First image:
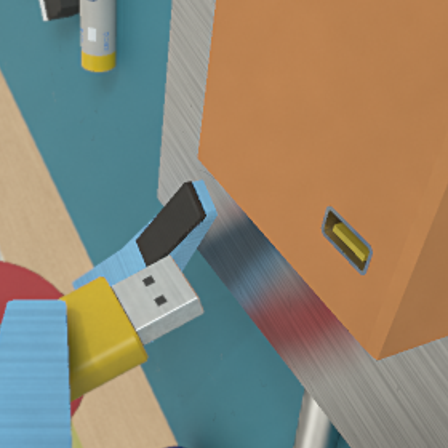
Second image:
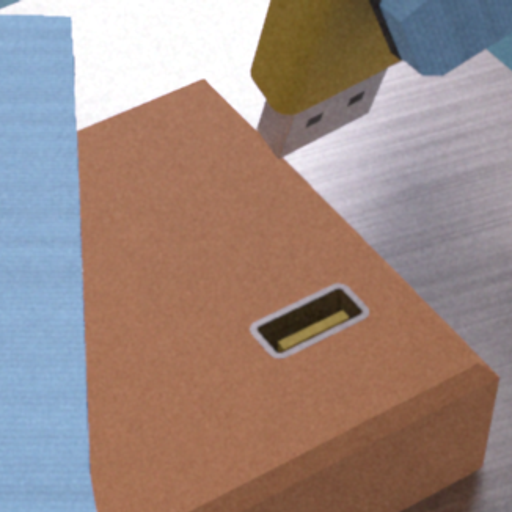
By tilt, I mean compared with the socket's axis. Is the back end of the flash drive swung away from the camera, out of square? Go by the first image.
Yes

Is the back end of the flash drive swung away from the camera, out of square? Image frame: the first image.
Yes

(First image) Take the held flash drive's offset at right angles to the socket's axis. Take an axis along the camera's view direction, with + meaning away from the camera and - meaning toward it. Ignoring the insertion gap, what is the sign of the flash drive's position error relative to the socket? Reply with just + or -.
+

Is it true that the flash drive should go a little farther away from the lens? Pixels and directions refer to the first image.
No

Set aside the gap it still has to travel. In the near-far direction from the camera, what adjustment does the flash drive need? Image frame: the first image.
Move it nearer the camera.

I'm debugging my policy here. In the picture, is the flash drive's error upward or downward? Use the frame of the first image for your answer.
Upward

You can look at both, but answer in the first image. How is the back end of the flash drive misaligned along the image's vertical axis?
Tilted down

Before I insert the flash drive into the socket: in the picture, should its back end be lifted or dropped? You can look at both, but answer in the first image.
Lifted

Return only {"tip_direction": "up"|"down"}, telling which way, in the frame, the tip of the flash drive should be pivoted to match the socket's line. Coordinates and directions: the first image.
{"tip_direction": "down"}
